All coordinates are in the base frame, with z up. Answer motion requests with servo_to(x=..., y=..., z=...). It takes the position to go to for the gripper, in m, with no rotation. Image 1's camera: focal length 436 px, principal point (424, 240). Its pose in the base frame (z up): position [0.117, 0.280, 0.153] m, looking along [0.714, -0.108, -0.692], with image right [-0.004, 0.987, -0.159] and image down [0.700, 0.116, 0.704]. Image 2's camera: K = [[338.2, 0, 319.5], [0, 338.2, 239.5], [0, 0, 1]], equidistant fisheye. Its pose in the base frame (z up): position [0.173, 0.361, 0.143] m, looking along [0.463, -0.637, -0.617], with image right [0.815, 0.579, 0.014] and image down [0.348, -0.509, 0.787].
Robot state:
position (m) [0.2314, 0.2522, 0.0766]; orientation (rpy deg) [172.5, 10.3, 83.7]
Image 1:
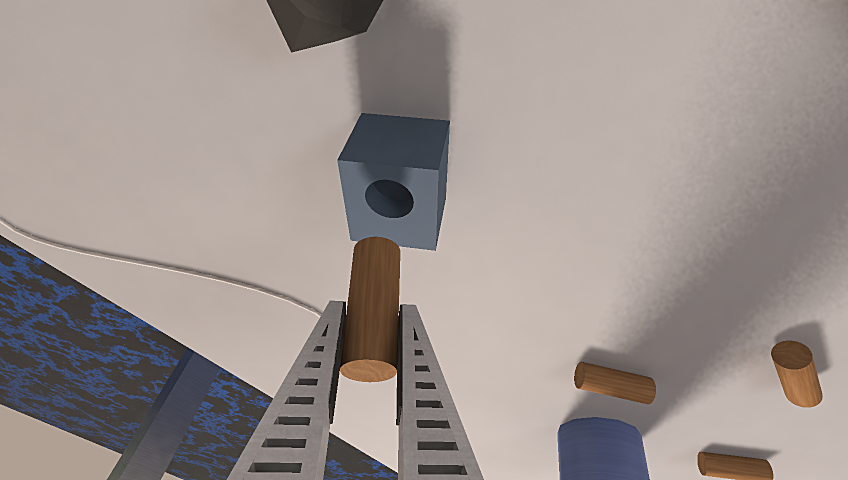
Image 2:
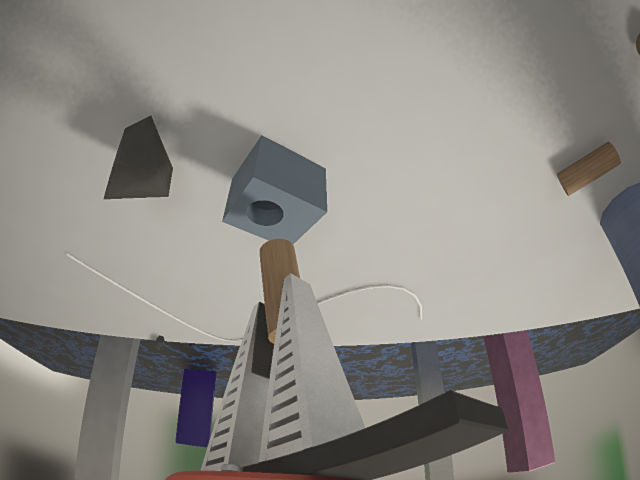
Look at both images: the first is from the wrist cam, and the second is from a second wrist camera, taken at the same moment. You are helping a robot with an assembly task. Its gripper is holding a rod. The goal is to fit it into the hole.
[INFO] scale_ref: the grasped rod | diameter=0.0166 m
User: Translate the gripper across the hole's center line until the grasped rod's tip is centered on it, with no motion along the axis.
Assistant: servo_to(x=0.2226, y=0.2531, z=0.0766)
